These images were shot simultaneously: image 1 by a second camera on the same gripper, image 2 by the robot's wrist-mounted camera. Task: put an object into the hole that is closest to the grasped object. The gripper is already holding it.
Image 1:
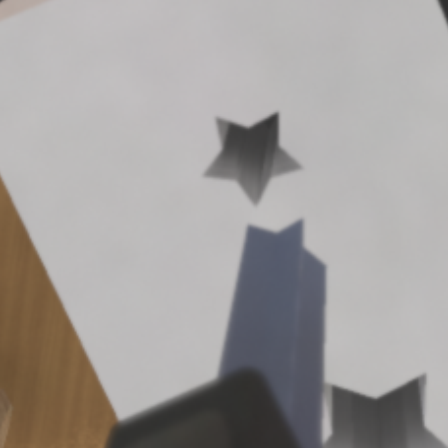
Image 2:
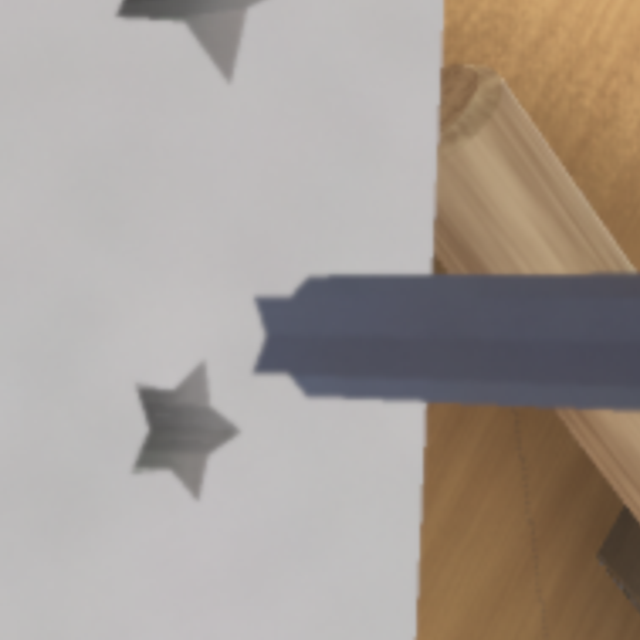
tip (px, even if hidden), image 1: [280, 255]
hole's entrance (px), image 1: [251, 156]
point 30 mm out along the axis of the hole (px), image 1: [228, 264]
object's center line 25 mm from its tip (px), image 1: [266, 374]
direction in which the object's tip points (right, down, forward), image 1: [0.00, -0.19, 0.98]
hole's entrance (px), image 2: [182, 429]
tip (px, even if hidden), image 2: [288, 335]
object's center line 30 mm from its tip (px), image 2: [618, 342]
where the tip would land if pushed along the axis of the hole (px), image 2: [178, 333]
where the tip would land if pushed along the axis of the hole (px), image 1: [284, 213]
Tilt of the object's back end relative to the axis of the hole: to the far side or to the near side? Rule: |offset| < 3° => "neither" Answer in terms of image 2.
neither
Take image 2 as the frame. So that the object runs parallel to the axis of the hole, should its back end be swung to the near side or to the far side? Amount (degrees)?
near side, 0.3°
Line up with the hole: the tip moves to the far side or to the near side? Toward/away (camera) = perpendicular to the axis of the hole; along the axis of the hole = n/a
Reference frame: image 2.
far side
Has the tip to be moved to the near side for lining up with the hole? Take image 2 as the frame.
no
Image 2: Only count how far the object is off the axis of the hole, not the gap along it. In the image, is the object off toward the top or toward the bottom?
Top
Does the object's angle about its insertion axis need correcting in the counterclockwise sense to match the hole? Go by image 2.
No.
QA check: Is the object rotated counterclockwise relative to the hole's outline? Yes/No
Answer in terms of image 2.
Yes
